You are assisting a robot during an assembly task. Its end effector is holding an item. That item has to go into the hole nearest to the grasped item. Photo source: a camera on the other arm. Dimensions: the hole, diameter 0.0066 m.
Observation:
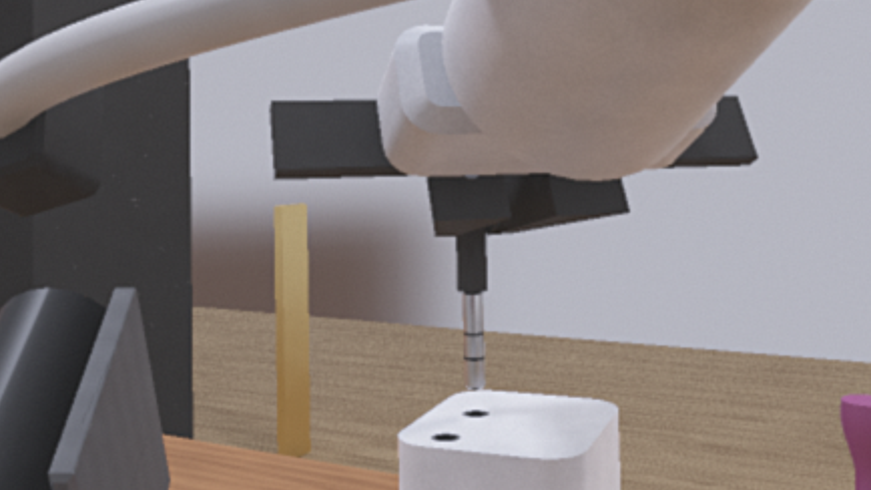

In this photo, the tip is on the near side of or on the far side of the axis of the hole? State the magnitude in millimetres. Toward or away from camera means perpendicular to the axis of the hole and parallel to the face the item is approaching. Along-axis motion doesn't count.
Can't tell exactly from this view: somewhere between 7.0 mm to the near side and 4.0 mm to the far side. A closer look or another angle would help.
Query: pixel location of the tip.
[475, 388]
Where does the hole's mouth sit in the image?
[475, 413]
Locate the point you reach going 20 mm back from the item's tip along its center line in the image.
[473, 322]
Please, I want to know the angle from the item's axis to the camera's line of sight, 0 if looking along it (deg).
76
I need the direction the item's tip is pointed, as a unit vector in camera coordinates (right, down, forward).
[0.02, 1.00, -0.06]
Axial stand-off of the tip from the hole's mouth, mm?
7.7 mm
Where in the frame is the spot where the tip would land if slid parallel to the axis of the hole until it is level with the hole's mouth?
[475, 413]
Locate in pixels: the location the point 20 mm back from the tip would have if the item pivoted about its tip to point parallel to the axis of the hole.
[473, 322]
